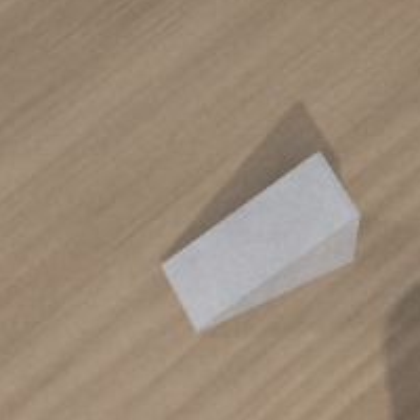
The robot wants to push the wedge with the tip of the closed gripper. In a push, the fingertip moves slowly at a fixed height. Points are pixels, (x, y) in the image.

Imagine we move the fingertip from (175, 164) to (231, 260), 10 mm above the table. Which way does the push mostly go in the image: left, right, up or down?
down

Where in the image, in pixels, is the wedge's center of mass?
(279, 239)

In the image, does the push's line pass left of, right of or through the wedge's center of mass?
Left of it

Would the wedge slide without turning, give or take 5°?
No
